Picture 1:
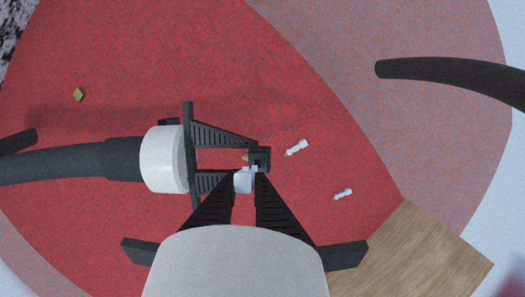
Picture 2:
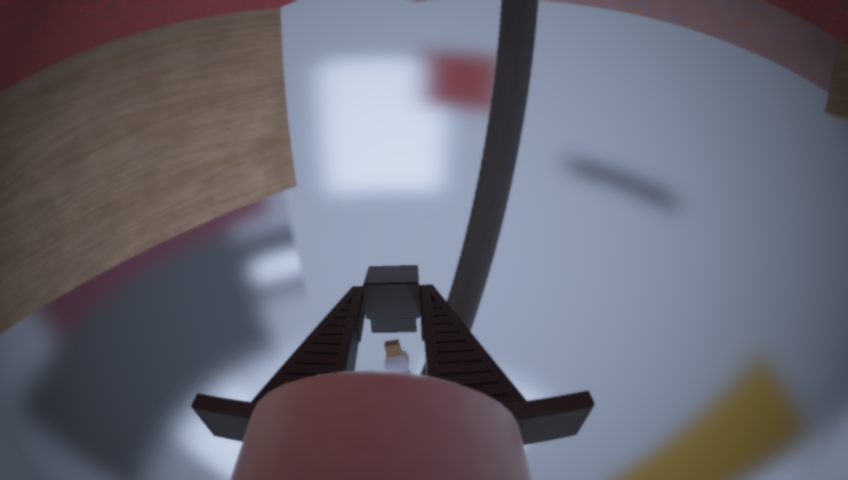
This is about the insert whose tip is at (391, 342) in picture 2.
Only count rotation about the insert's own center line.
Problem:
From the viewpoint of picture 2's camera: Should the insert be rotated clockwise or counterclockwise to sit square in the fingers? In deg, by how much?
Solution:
2° clockwise
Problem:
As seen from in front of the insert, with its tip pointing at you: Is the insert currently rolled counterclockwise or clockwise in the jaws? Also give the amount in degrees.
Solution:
2° counterclockwise
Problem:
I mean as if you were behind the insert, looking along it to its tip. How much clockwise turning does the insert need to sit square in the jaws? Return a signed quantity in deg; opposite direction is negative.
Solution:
-2
